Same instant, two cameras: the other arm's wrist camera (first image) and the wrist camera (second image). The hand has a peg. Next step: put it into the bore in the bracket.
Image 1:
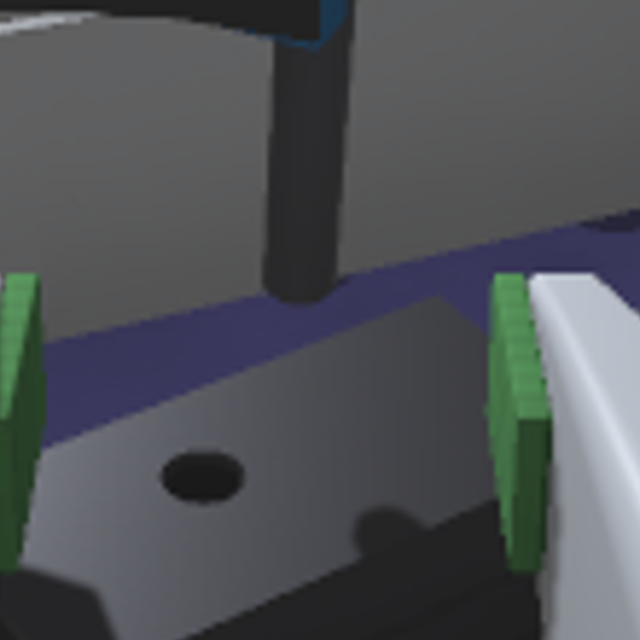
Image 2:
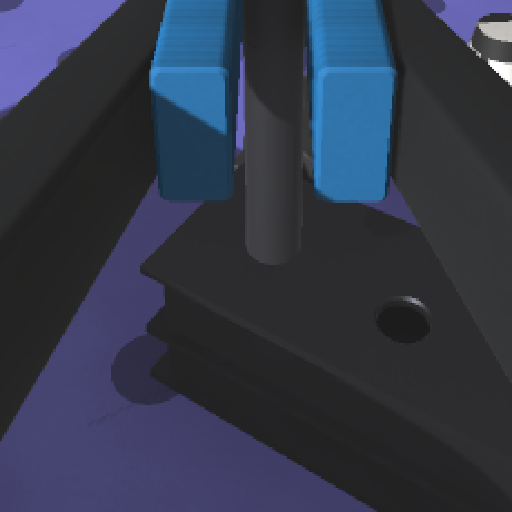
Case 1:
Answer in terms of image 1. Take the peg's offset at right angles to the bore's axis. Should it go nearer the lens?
Yes

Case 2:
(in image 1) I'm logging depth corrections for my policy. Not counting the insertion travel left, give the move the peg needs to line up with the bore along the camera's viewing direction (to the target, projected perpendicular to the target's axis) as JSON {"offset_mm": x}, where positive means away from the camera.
{"offset_mm": -19.6}

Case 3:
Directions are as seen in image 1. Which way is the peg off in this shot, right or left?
It's off to the right.

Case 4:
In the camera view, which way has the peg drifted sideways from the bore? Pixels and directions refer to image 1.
To the right

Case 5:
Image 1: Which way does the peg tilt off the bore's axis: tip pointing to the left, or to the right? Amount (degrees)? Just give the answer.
1 degree left

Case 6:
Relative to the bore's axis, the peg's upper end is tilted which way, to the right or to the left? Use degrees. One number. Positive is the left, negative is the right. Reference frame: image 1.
-1
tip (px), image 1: (298, 288)
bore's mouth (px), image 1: (203, 476)
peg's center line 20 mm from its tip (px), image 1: (306, 150)
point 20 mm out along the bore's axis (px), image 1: (203, 342)
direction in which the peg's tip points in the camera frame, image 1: [-0.05, 0.78, 0.63]
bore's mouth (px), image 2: (403, 319)
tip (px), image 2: (273, 248)
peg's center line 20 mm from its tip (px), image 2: (273, 151)
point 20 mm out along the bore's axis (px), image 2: (412, 231)
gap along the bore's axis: 13.9 mm
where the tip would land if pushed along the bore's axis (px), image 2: (273, 308)
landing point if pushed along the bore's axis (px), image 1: (295, 378)

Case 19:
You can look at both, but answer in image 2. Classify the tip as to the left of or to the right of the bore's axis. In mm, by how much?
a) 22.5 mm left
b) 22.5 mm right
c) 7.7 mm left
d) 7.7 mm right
a

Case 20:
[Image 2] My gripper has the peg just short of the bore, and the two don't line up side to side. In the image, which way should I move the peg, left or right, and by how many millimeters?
Right, 22.5 mm
